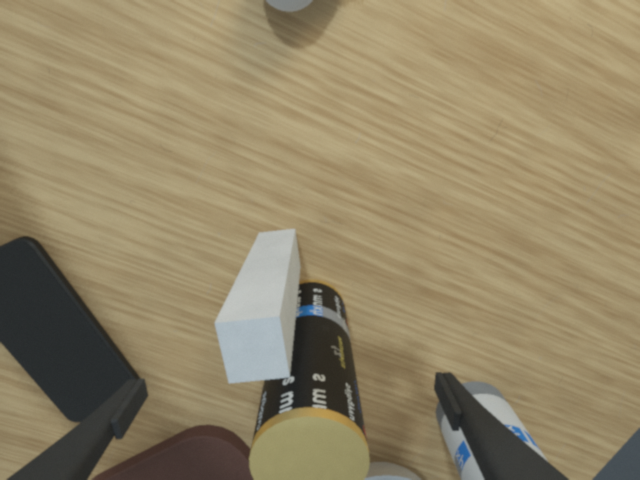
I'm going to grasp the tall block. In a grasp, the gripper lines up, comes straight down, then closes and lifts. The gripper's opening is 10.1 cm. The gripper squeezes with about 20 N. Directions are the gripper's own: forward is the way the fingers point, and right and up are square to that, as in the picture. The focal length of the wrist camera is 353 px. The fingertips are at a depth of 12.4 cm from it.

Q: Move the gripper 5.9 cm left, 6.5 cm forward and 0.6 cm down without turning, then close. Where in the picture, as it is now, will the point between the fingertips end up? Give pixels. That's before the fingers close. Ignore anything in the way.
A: (188, 309)

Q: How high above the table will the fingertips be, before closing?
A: 8.3 cm

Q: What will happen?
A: A finger hits the tall block on the way in.

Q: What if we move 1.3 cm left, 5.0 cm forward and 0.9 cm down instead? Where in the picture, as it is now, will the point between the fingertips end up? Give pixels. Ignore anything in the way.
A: (271, 328)

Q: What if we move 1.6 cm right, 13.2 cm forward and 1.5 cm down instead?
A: (326, 270)

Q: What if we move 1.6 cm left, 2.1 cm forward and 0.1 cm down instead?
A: (256, 349)

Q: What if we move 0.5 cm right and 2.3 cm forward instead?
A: (307, 343)

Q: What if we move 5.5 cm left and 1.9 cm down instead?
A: (143, 428)
